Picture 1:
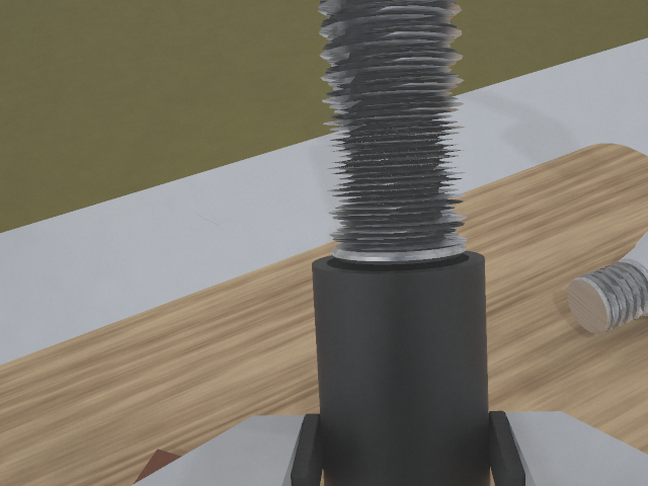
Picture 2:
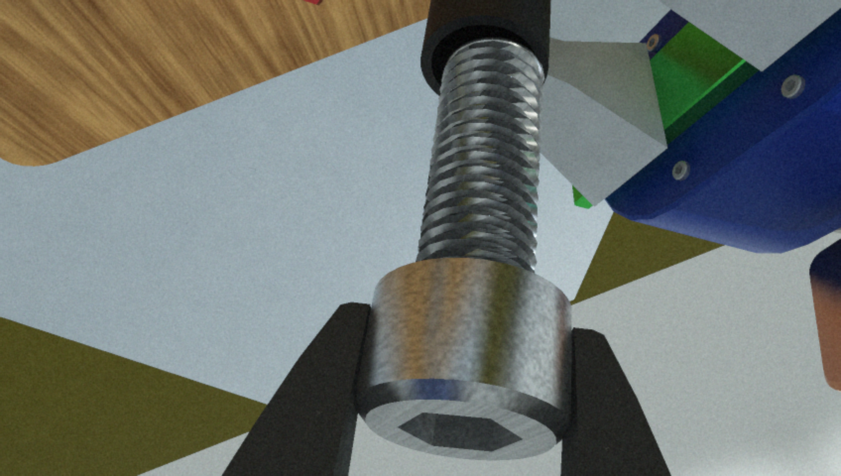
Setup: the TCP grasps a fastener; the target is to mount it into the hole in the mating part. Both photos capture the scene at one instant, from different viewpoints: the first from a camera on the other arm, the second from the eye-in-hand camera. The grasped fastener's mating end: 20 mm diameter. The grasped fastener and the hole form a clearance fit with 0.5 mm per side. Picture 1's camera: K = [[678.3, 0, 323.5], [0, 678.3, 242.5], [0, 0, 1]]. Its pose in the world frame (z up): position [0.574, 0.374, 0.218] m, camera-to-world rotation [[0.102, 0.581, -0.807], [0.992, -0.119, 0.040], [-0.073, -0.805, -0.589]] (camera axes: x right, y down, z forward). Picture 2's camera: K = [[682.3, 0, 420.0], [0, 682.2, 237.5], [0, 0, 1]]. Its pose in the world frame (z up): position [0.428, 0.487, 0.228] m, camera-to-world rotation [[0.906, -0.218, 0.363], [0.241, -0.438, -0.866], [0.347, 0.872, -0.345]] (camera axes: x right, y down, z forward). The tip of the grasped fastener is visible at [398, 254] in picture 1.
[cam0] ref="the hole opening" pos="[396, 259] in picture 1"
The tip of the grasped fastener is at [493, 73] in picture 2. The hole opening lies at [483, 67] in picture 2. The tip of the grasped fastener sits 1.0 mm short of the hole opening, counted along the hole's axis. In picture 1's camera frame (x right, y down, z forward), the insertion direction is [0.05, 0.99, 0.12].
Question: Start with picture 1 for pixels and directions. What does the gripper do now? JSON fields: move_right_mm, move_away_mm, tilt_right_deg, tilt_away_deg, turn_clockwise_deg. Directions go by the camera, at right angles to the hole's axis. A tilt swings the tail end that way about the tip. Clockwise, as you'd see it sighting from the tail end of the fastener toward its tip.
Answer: {"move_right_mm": -0.3, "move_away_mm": 2.1, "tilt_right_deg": 0, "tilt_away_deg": 0, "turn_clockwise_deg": 0}
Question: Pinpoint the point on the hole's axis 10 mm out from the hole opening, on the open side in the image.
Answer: [394, 191]
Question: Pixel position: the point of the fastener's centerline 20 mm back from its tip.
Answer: [392, 114]
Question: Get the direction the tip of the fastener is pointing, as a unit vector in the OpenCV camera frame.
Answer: [0.05, 0.99, 0.12]
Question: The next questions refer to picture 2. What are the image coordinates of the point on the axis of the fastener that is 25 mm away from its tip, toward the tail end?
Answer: [483, 173]
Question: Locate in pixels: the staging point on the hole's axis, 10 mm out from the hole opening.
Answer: [479, 104]
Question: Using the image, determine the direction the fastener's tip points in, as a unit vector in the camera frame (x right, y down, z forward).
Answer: [0.12, -0.84, 0.53]
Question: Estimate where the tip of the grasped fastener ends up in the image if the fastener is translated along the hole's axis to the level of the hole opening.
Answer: [493, 70]
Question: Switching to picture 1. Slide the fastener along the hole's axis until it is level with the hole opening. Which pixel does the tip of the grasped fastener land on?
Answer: [398, 261]
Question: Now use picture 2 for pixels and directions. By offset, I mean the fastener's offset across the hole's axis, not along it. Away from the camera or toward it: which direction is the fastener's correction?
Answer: Toward the camera.
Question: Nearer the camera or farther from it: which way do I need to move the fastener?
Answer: Nearer the camera.
